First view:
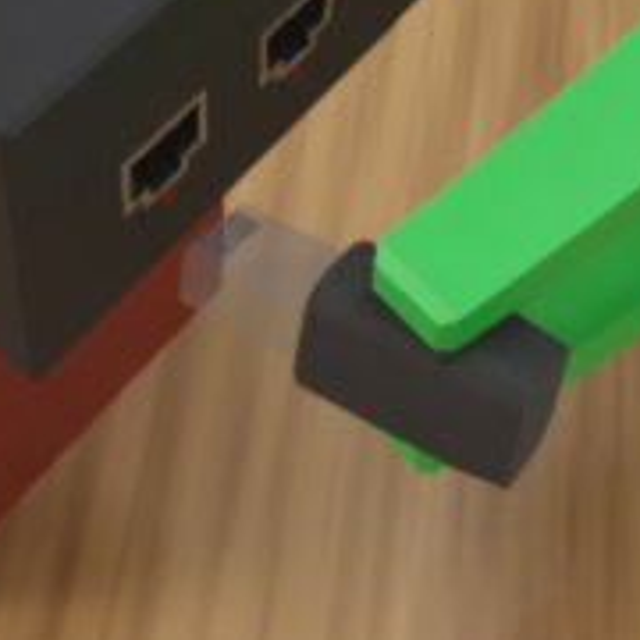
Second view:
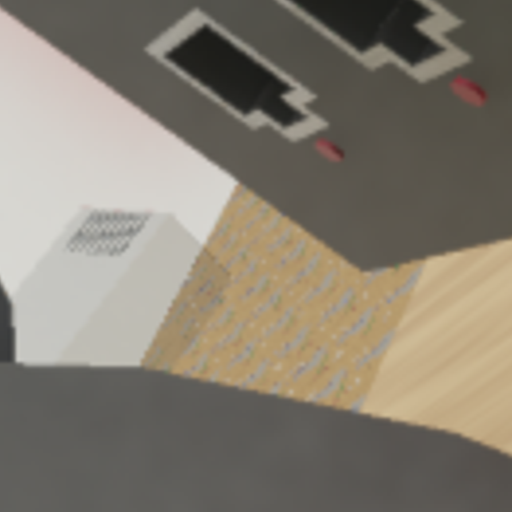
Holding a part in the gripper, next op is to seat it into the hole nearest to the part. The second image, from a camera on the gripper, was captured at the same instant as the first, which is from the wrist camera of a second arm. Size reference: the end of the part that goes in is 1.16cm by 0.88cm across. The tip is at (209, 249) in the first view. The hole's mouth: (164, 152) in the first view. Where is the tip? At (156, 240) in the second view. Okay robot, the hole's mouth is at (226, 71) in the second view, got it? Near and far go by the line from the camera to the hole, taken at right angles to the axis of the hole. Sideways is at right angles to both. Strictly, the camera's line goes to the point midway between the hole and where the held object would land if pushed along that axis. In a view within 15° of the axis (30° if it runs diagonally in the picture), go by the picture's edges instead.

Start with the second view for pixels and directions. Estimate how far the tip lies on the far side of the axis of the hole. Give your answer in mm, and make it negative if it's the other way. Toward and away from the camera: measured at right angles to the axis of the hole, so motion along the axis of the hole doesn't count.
5.4
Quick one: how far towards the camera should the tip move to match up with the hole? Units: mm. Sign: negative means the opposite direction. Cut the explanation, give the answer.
5.4
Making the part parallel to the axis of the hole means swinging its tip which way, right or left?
Left
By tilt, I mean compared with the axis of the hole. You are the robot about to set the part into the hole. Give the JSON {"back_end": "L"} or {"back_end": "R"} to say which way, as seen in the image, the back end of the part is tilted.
{"back_end": "L"}
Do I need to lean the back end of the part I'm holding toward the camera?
No.
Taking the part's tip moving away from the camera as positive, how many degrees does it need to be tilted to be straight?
-7°
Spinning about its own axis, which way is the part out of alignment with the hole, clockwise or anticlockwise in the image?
It's out clockwise.
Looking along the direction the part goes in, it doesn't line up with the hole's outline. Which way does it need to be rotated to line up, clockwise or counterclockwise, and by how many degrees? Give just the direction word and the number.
counterclockwise 19
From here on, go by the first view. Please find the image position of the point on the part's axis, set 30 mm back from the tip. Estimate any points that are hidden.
(456, 375)
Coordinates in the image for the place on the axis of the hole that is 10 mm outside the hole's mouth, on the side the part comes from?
(233, 199)
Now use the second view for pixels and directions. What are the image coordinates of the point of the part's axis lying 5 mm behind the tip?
(113, 296)
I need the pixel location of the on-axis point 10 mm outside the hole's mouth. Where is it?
(142, 195)
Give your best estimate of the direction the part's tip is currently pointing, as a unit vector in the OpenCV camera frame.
[0.61, -0.75, 0.24]
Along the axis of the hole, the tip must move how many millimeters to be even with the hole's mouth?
10.8 mm
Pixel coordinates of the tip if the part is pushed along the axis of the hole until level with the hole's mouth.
(244, 110)
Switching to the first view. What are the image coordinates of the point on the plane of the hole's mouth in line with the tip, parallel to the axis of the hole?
(136, 197)
